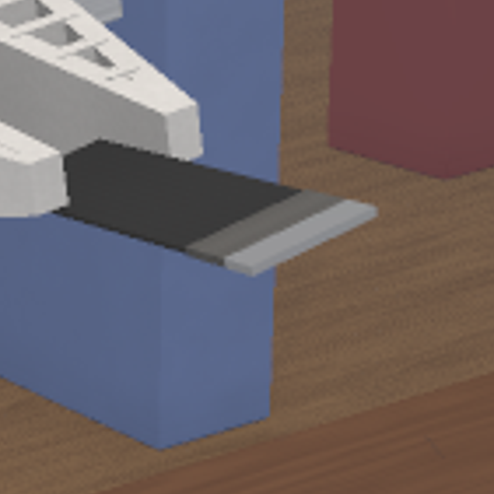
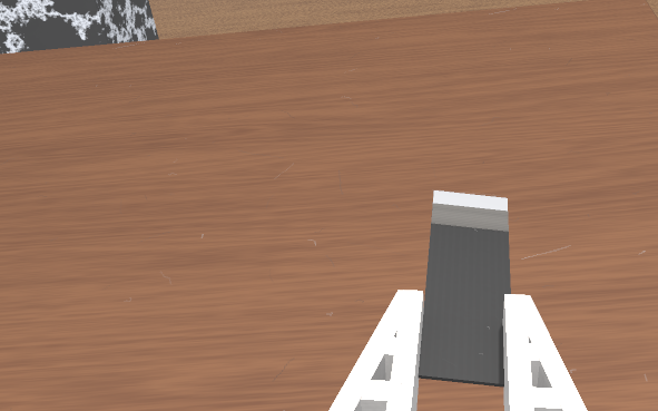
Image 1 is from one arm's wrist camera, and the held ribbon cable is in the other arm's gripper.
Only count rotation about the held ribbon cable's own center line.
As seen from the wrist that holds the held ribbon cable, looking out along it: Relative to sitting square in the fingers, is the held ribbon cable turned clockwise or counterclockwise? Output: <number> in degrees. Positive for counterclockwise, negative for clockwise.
-5
